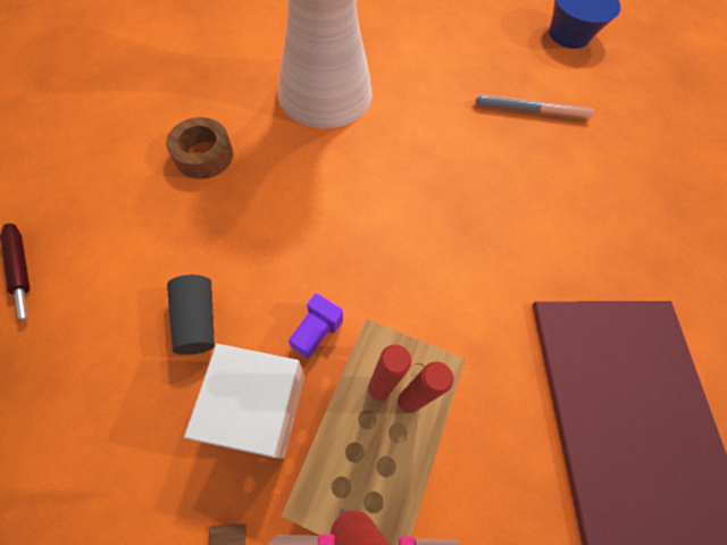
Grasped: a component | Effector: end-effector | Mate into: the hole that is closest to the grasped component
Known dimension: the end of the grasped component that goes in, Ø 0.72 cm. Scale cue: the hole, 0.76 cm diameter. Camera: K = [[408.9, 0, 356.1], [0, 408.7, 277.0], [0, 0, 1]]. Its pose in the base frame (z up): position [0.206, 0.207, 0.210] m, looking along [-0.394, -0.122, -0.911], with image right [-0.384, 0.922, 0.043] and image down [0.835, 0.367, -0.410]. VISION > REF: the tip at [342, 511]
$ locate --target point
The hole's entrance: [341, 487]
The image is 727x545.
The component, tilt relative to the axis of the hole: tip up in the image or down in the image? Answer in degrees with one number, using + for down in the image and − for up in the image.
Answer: -2
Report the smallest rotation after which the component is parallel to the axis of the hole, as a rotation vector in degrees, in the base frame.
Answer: [4, -1, 0]
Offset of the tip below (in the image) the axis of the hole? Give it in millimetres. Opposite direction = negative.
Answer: 3.6
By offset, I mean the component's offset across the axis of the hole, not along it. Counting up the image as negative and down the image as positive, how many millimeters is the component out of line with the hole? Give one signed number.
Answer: +3.6 mm
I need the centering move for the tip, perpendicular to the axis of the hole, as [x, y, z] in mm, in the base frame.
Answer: [-3.3, -1.3, 0.0]
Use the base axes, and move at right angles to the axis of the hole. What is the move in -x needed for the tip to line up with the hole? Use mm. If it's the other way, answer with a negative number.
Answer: 3.3
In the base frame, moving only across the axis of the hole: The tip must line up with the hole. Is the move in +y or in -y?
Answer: -y
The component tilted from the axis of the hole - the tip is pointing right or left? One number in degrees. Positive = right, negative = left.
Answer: -3
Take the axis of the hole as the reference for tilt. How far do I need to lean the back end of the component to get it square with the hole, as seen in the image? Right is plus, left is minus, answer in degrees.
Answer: -3°
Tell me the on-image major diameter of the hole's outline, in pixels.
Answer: 22
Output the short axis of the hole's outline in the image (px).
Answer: 20
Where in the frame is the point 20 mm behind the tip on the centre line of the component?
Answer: [348, 525]
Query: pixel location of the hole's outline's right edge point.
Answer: [351, 487]
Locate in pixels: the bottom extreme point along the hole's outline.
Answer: [341, 498]
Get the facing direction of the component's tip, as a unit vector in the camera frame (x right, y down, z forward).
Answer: [-0.10, 0.37, 0.92]
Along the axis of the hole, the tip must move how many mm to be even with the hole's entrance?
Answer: Can't tell exactly from nearly end-on: roughly 30 to 49 mm. A side view would help.
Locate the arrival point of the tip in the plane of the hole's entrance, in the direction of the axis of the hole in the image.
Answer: [341, 497]
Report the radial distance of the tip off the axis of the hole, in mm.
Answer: 3.6
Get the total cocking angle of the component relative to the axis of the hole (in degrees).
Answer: 4
